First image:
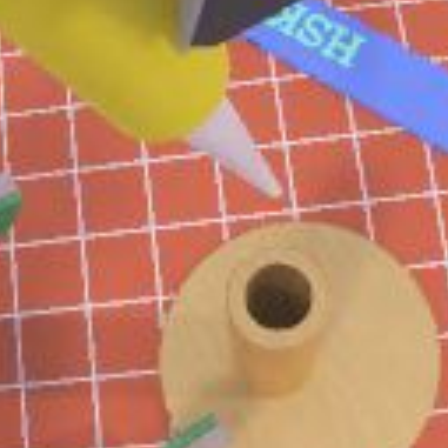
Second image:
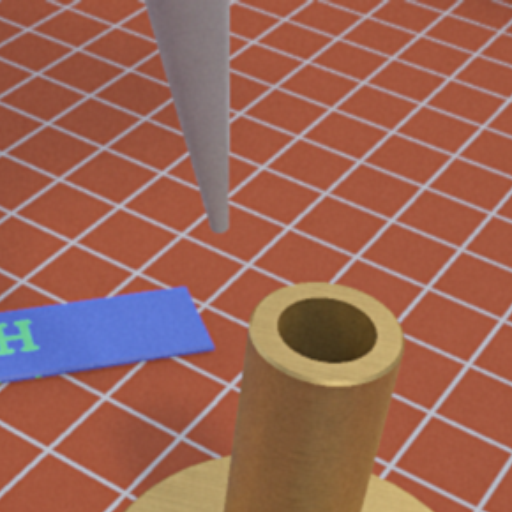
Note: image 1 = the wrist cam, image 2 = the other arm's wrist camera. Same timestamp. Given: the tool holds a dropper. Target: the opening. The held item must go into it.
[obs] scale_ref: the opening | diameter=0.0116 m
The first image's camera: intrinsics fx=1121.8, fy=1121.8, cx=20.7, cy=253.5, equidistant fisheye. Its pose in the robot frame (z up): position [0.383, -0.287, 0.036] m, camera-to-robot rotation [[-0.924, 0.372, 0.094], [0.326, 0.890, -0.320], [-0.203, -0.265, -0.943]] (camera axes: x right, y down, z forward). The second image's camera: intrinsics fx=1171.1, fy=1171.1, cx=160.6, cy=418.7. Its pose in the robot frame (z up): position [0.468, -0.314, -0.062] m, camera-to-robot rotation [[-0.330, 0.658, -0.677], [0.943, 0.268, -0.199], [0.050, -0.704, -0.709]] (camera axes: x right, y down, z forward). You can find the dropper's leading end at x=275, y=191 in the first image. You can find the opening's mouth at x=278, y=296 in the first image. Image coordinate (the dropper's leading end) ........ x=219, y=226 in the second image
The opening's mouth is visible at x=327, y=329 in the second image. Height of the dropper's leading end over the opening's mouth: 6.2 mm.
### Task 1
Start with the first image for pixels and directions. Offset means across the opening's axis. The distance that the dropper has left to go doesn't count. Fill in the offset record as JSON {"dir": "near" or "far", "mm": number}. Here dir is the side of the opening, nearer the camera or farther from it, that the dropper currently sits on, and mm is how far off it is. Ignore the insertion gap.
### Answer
{"dir": "far", "mm": 16}
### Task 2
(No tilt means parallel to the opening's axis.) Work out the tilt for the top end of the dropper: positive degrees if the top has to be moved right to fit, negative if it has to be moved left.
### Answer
+17°
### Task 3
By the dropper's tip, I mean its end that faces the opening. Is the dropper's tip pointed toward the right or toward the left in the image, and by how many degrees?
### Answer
Toward the right, 17°
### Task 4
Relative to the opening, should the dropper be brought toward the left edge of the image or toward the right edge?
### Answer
It should be brought toward the right edge.
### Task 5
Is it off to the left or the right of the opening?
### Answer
left
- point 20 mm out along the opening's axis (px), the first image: x=280, y=266
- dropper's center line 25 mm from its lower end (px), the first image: x=228, y=142
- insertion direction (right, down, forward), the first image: [0.20, 0.27, 0.94]
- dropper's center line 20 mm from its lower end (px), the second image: x=201, y=97
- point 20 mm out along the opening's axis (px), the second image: x=356, y=182
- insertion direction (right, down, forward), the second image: [-0.05, 0.70, 0.71]
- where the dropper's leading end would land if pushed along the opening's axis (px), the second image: x=215, y=268
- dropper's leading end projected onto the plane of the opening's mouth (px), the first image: x=275, y=203
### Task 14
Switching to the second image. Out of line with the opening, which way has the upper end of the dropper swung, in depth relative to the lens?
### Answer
Toward the lens
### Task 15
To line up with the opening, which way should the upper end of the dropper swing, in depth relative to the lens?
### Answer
Away from the lens
